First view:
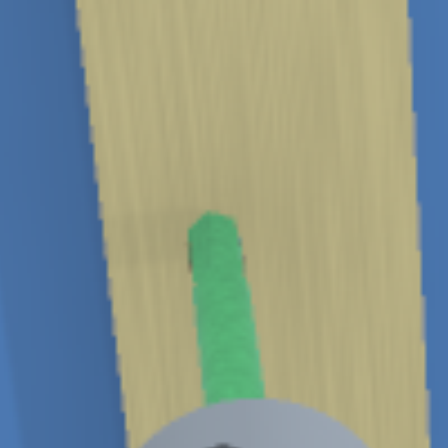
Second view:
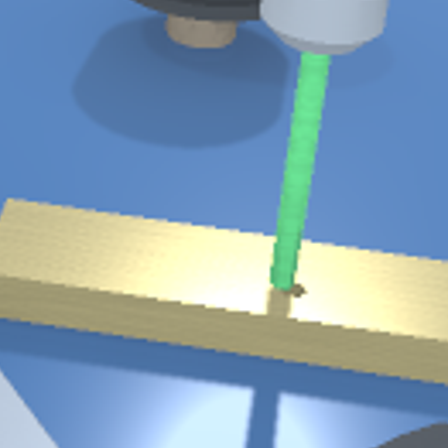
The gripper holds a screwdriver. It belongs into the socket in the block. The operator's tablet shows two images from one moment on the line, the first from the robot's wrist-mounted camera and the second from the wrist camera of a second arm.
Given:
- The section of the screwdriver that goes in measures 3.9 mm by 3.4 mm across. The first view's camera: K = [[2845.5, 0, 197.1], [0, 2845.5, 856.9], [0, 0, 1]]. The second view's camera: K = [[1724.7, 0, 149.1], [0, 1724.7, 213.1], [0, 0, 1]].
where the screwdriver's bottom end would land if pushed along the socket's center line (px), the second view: (281, 287)
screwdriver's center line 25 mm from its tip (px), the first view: (233, 392)
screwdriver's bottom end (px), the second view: (281, 284)
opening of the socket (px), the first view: (215, 254)
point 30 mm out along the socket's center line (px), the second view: (320, 109)
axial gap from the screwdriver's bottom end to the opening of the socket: 0.6 mm
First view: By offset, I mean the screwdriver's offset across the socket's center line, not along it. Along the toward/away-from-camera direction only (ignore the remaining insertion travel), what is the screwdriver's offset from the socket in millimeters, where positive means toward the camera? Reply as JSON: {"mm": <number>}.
{"mm": 1.8}
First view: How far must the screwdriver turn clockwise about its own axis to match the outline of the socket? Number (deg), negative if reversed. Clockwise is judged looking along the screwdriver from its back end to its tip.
+7.0
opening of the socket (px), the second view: (292, 289)
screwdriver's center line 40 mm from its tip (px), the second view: (318, 38)
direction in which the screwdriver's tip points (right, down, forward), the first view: [-0.05, -0.58, 0.81]
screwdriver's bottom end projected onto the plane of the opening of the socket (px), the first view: (213, 231)
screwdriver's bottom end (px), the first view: (214, 234)
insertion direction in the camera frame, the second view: [-0.09, 0.86, 0.50]
